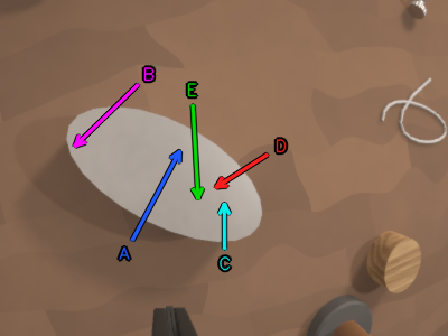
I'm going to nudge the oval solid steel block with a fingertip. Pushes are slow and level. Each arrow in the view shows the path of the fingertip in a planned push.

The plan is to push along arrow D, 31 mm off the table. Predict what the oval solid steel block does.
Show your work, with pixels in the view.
The push goes from (266, 154) to (216, 186).
In the view, it goes mostly left.
The center of mass is at (166, 173).
The push's line passes below the center of mass.
Pushing left, below the center of mass, turns it clockwise.
Answer: It slides, and turns clockwise by about 15° (seen from above).
